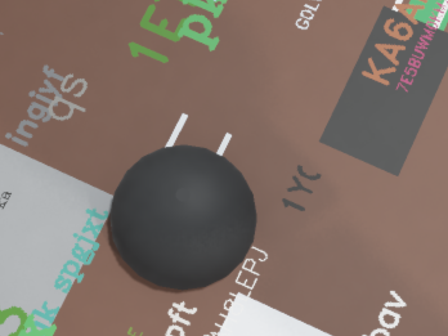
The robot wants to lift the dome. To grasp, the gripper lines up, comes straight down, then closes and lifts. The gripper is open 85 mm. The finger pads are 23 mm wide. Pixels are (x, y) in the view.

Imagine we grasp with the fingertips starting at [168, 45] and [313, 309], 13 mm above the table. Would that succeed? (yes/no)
no
